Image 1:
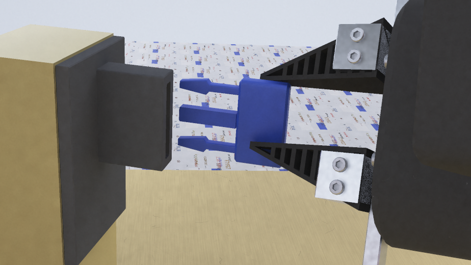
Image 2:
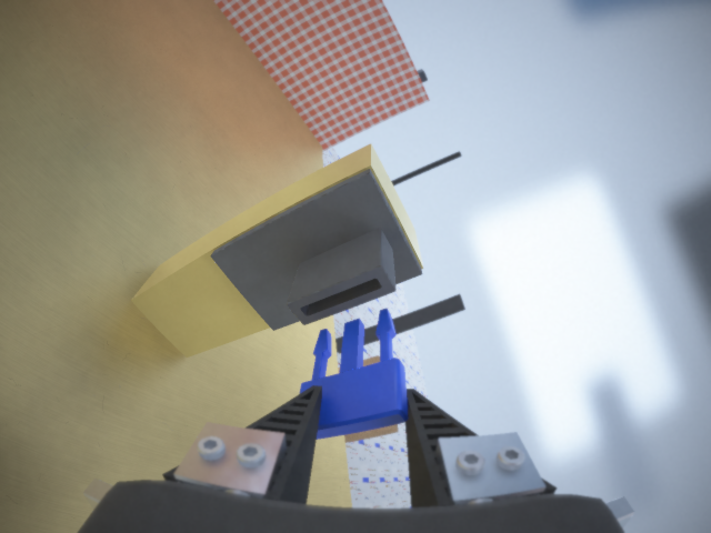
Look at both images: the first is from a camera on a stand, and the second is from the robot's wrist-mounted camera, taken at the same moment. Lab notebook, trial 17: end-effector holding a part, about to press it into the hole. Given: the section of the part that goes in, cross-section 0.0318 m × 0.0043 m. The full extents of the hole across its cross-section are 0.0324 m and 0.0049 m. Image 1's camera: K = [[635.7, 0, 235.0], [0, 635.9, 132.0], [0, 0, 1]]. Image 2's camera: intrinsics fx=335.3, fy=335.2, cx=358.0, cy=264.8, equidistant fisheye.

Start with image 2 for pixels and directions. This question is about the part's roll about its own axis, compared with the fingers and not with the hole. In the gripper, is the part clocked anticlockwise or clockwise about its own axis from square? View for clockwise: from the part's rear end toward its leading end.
Anticlockwise
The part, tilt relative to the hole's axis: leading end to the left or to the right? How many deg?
0°
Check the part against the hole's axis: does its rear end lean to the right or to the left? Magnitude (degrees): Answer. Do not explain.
0°
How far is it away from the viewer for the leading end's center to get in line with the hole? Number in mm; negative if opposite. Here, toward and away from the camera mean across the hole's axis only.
-10.5
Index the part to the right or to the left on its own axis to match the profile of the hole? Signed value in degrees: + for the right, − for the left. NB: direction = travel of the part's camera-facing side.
-1
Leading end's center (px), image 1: (180, 112)
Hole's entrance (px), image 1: (167, 120)
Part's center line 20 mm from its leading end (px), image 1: (226, 118)
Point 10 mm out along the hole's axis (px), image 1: (191, 124)
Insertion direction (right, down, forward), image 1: [-0.97, -0.13, 0.19]
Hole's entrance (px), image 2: (339, 298)
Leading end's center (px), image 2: (354, 323)
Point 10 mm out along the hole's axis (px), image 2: (336, 316)
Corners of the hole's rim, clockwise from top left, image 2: (299, 308), (376, 277), (382, 287), (306, 316)
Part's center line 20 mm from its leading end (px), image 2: (351, 363)
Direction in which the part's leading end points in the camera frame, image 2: [0.04, -0.55, 0.83]
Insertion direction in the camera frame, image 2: [0.04, -0.55, 0.83]
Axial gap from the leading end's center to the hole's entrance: 1.3 mm
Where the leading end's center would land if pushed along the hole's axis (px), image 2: (354, 321)
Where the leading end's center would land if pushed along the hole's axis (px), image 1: (177, 112)
